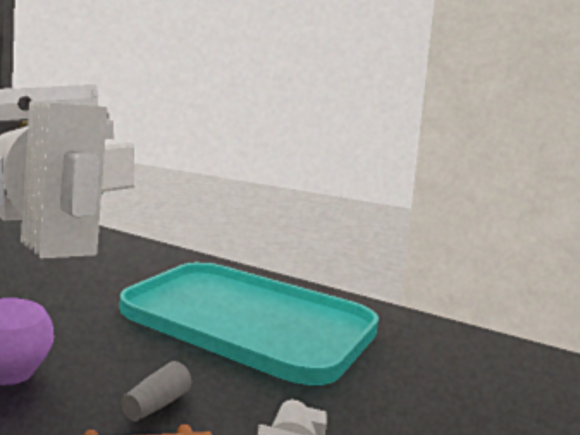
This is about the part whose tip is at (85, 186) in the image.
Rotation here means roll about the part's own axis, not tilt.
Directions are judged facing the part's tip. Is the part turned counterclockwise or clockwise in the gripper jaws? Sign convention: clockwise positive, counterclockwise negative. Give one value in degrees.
+7
